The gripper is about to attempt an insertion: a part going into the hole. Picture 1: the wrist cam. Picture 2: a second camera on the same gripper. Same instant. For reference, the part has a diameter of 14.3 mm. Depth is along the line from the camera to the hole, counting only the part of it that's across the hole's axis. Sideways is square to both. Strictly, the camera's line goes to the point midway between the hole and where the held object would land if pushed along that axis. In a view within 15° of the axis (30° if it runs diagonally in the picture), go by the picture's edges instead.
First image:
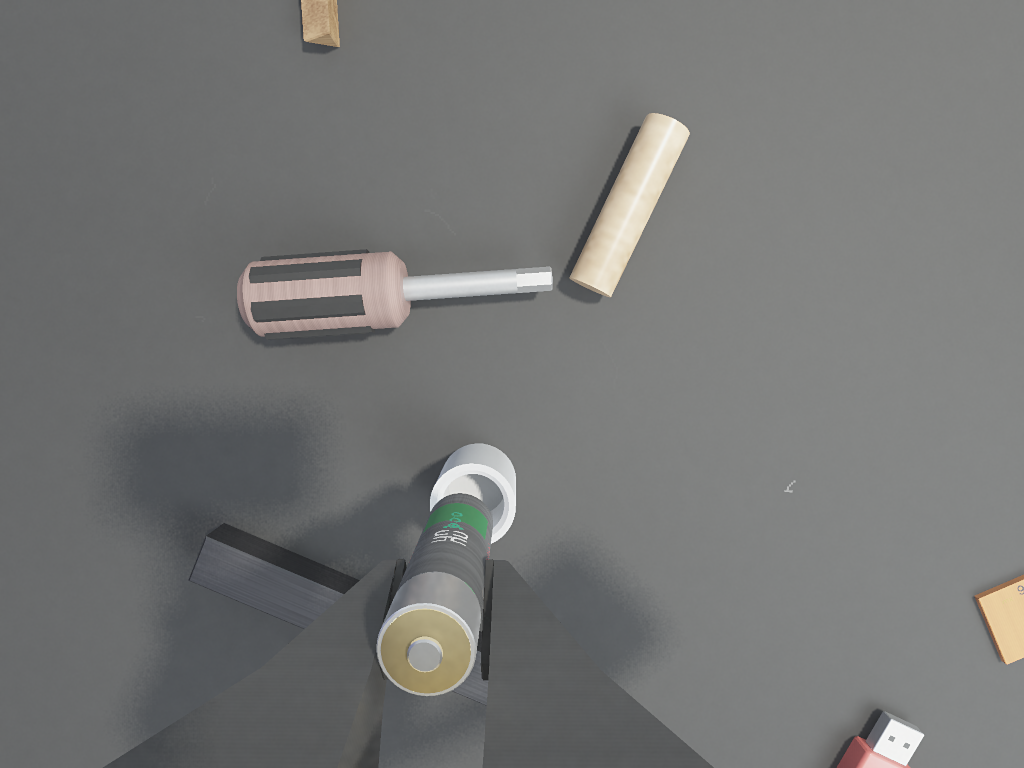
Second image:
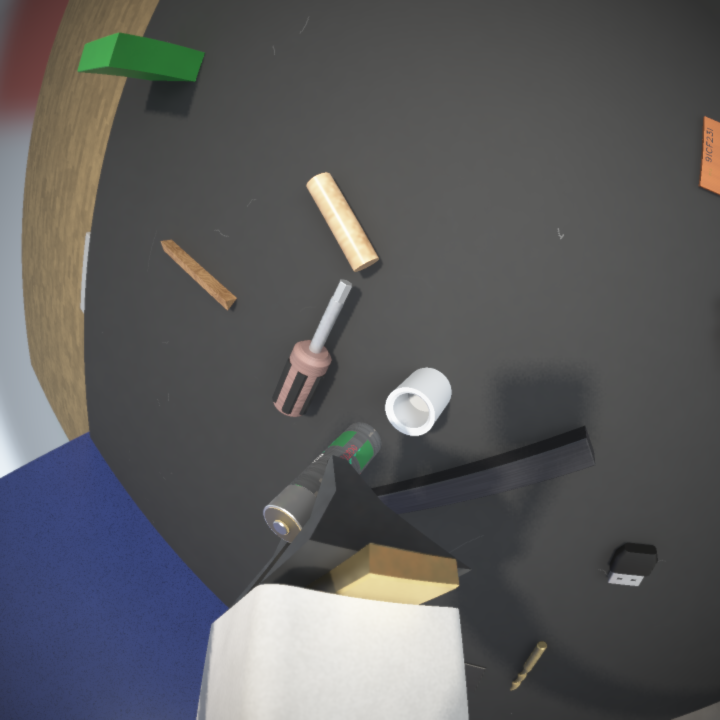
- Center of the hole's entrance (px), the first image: (472, 505)
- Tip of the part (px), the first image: (460, 523)
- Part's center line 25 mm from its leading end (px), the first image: (447, 574)
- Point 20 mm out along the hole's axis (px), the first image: (466, 531)
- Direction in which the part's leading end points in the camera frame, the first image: [0.03, -0.14, 0.99]
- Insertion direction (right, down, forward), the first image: [0.02, -0.11, 0.99]
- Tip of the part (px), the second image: (364, 438)
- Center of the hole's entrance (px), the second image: (409, 412)
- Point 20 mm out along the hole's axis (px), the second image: (390, 433)
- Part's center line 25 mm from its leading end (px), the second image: (329, 476)
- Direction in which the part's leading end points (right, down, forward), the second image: [0.46, -0.36, 0.81]
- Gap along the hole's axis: 32 mm
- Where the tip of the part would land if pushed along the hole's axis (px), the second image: (398, 403)
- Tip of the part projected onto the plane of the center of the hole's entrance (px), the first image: (471, 484)
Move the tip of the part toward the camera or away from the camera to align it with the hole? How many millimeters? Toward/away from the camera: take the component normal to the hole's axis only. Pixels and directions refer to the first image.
6 mm away
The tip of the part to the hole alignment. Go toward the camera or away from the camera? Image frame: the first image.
Away
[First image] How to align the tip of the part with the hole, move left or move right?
Right
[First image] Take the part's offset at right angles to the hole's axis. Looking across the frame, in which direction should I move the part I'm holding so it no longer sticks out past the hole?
To the right.
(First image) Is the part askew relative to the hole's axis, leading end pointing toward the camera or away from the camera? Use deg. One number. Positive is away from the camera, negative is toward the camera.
-2
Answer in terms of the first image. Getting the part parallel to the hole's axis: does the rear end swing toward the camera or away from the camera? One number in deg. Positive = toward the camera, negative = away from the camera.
2
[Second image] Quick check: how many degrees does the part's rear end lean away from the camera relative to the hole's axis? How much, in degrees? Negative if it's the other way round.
1
